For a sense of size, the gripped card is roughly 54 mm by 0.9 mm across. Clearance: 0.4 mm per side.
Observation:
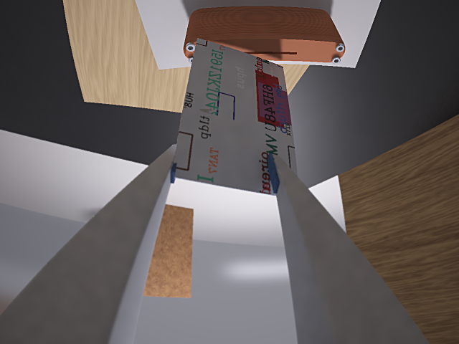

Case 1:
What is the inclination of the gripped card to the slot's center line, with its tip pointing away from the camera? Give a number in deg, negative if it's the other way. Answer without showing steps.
3
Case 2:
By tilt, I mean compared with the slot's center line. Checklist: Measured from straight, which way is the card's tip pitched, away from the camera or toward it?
The tip is pitched 3° away from the camera.
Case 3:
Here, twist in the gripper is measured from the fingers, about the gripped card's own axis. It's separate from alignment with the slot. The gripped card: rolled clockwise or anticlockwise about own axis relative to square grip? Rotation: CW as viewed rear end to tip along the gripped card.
clockwise
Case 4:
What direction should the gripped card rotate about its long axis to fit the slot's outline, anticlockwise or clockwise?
anticlockwise
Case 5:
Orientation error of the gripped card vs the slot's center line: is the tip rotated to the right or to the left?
right
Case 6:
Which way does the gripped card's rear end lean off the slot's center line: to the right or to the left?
left
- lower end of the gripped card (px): [241, 52]
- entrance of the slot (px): [251, 52]
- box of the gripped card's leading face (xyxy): [199, 38, 281, 66]
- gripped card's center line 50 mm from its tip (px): [241, 116]
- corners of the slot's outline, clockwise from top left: [205, 53], [296, 52], [295, 54], [206, 55]
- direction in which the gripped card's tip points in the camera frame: [0.03, -0.89, 0.46]
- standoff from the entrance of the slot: 1.4 mm
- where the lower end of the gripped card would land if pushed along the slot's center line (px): [241, 50]
